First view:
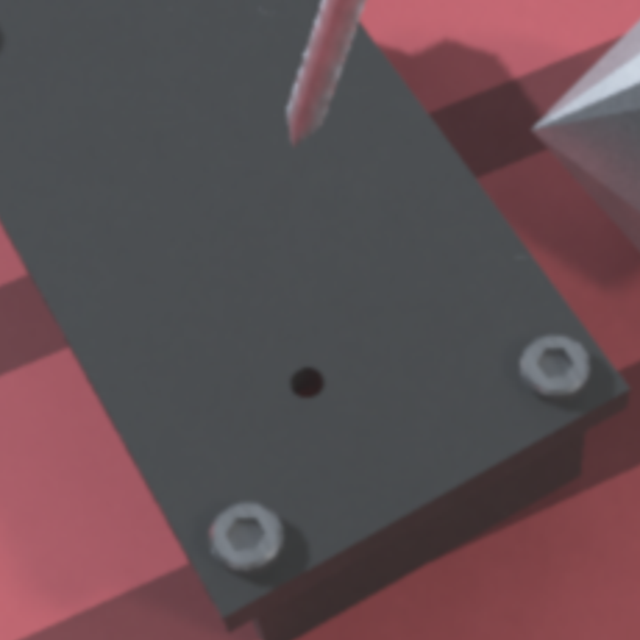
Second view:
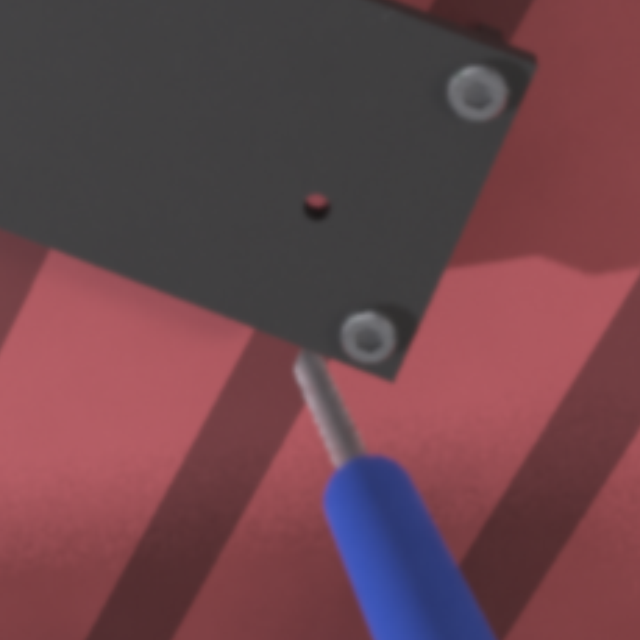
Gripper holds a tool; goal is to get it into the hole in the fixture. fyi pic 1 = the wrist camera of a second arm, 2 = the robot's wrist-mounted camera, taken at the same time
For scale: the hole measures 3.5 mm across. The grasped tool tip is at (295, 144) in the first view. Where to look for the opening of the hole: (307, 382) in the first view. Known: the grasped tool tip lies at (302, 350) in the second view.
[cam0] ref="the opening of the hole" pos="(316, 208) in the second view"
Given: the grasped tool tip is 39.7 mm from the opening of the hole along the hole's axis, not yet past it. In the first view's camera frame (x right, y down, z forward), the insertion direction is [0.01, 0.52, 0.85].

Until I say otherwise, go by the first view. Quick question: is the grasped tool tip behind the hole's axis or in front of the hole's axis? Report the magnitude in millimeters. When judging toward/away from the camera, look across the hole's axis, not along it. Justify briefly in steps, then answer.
The first view: tip at (295, 144), hole at (307, 382)
The second view: tip at (302, 350), hole at (316, 208)
Let g be the gap along the axis, d the offset away from the first view's camera, and s the offset to the right in the first view
s ≈ 2.5 mm
In the first view it looks 19.4 mm out along the axis: 0.46 g + 0.89 d - 0.01 s = 19.4
In the second view it looks 14.1 mm out along the axis: 0.42 g - 0.51 d - 0.75 s = 14.1
Solving: g = 39.7 mm, d = 1.3 mm
Final answer: 1.3 mm behind
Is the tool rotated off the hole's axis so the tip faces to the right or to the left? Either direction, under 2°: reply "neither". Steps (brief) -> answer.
Tip at (295, 144)
10 mm back along its center line: (318, 77)
If it were straight, that would be at (283, 71)
The difference has a component of 33.0 px to the right
At about 12.88 px/mm, that's 33.0 / 12.88 = 2.6 mm
Its rear end leans asin(2.6 / 10) = 15° that way, so its tip points to the left
Final answer: left
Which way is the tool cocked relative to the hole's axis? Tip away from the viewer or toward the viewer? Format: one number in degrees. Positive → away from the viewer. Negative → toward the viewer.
5
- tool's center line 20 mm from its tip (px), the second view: (341, 435)
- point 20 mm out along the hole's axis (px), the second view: (306, 283)
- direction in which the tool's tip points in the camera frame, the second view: [-0.11, -0.11, 0.99]
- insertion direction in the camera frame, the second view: [0.12, -0.25, 0.96]
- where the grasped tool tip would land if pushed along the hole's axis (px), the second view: (323, 188)
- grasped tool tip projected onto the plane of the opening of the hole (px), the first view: (330, 368)
